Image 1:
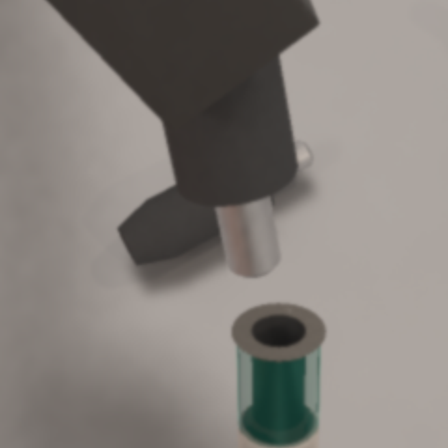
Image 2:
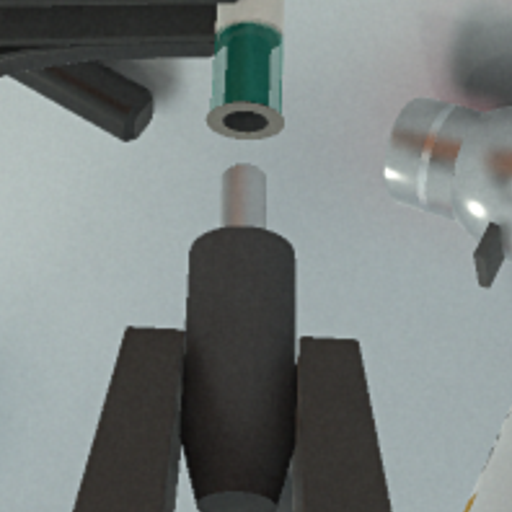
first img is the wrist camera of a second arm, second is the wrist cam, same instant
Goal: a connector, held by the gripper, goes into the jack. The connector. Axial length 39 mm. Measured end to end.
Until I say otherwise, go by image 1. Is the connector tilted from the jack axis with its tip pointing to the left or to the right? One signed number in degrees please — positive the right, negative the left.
9
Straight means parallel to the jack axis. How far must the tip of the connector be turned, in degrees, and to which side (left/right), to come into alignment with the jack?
9 degrees, left
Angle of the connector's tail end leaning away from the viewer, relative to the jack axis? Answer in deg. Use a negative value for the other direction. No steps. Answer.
0
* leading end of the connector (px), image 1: (255, 267)
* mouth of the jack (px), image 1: (278, 331)
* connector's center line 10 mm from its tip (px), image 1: (239, 182)
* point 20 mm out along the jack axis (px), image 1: (279, 163)
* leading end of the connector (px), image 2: (244, 173)
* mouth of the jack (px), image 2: (245, 121)
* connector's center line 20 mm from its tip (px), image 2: (240, 328)
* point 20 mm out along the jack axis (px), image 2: (238, 276)
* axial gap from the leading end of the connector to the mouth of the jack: 8.1 mm
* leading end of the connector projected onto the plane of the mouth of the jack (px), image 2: (246, 112)
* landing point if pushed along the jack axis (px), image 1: (256, 331)
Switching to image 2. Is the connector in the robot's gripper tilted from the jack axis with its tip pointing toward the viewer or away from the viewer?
away
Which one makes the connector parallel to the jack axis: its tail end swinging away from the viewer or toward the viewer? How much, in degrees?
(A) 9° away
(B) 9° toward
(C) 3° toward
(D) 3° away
A
